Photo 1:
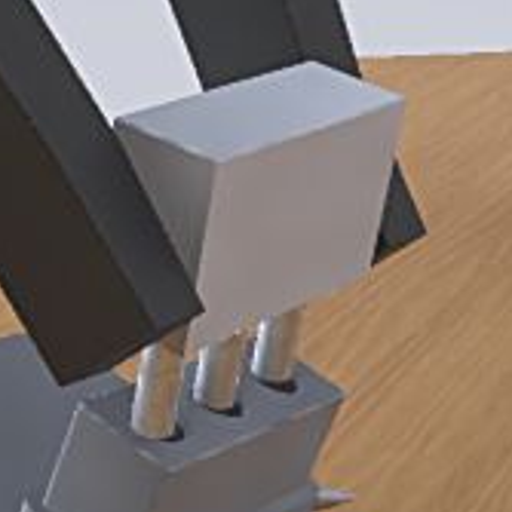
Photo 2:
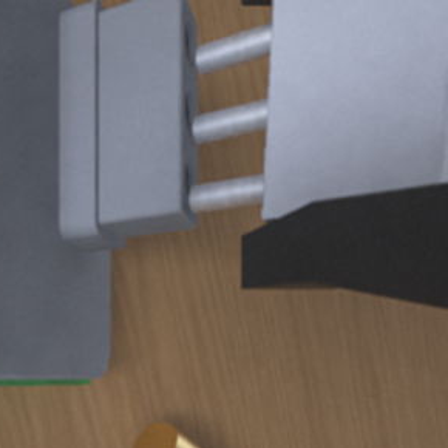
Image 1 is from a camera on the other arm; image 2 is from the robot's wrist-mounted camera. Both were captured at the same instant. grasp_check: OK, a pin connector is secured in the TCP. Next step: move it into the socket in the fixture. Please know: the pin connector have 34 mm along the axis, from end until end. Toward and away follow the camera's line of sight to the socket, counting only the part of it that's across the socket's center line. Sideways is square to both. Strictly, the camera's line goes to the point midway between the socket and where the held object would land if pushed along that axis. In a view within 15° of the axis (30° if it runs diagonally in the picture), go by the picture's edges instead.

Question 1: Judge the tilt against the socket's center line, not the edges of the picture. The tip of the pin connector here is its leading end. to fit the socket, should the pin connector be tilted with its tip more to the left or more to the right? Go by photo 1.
left

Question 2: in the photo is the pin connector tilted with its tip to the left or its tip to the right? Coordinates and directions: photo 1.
right

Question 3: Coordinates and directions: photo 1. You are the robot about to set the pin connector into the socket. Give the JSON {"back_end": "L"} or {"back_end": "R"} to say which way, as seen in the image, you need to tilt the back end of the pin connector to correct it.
{"back_end": "R"}

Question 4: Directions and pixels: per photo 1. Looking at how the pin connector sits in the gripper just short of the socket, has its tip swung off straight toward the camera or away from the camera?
Its tip has swung 2° toward the camera.

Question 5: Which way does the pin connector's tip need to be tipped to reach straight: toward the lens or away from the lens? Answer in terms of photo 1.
Away from the lens, by 2°.

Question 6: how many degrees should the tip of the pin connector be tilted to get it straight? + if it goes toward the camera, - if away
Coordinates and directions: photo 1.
-2°

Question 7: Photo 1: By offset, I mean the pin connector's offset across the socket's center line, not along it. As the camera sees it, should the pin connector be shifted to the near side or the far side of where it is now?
the far side
